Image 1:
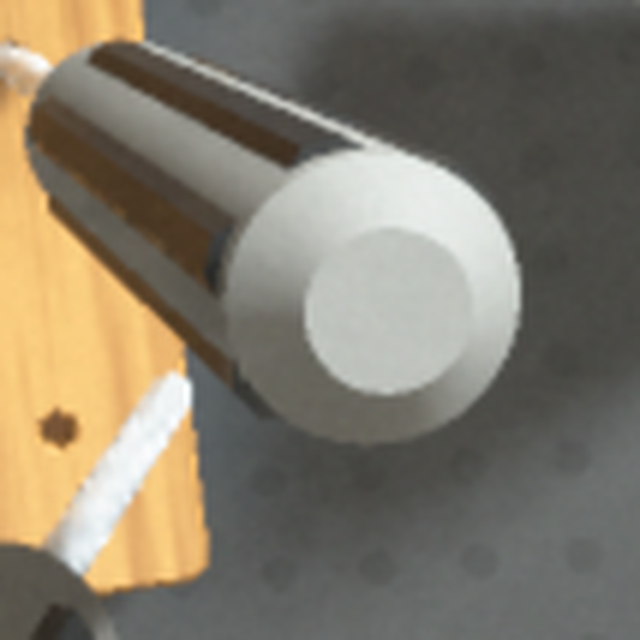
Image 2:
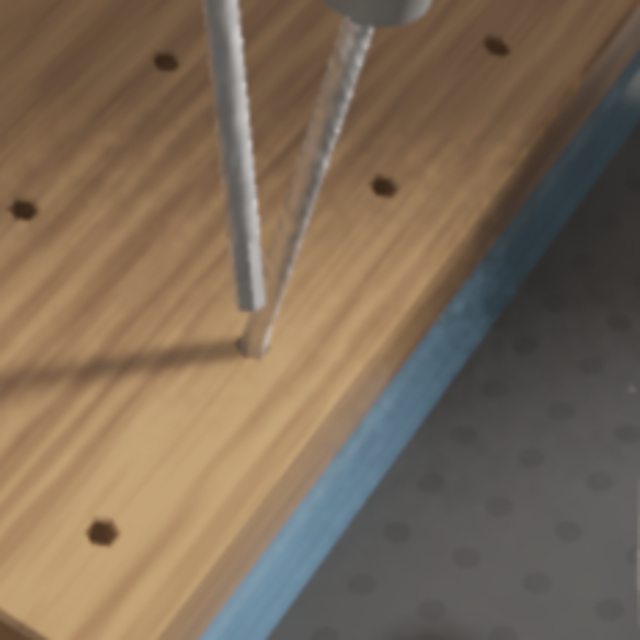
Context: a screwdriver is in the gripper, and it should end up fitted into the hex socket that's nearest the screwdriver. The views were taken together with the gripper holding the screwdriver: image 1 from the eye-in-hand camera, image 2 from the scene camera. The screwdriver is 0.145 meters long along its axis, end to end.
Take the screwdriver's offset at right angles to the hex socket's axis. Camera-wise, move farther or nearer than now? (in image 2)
Nearer
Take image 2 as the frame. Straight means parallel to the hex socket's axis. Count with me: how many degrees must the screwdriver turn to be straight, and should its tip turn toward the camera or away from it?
6 degrees, away from the camera.
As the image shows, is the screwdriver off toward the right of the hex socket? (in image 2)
Yes
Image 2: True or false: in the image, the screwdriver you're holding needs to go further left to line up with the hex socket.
True
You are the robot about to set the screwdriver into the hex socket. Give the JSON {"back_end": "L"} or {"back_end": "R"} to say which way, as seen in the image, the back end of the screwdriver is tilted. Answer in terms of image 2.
{"back_end": "L"}
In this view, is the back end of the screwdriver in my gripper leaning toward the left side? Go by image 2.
Yes
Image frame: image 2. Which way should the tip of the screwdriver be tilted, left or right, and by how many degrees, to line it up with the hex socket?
Left, 17 degrees
